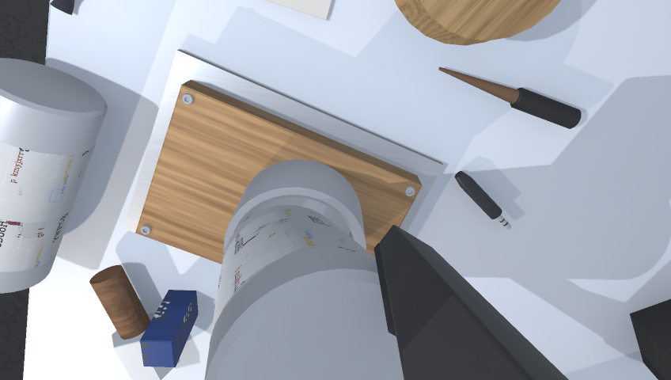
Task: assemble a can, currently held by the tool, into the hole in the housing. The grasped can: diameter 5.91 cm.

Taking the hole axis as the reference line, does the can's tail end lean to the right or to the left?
Right
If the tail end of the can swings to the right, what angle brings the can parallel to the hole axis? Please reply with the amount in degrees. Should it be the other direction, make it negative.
-8
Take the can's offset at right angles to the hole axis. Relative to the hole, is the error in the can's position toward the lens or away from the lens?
Toward the lens
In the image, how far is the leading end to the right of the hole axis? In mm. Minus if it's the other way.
-3
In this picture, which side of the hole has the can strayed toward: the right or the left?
It has strayed toward the left.
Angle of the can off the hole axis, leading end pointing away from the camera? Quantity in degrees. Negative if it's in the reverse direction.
18
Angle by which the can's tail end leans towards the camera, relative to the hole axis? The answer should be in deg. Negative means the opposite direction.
18
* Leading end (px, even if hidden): (286, 267)
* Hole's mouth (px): (295, 254)
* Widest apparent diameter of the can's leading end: 120 px
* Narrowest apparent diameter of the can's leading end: 113 px
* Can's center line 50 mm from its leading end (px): (300, 302)
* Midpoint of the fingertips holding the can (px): (321, 348)
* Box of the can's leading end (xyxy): [226, 208, 344, 324]
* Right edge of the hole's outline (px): (354, 262)
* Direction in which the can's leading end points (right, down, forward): [-0.20, -0.09, 0.97]
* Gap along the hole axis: 16 mm
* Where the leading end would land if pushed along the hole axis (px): (289, 250)
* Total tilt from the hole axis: 20°
